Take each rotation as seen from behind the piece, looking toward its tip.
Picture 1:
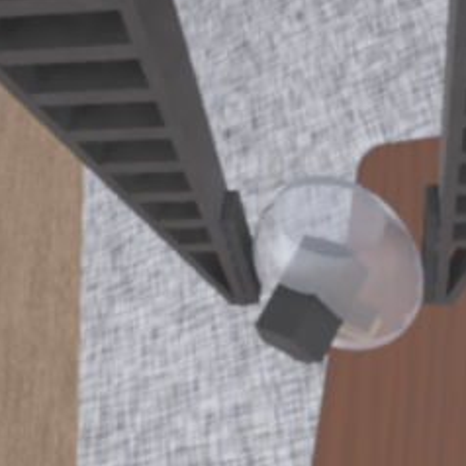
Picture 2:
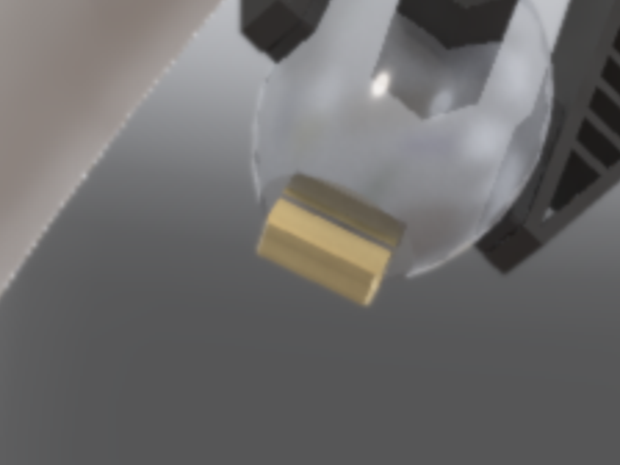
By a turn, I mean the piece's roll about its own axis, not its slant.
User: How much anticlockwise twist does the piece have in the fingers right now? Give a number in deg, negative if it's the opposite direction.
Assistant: -25
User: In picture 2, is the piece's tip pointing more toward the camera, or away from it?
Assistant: Toward
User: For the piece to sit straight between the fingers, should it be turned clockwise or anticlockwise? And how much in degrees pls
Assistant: 25 degrees anticlockwise
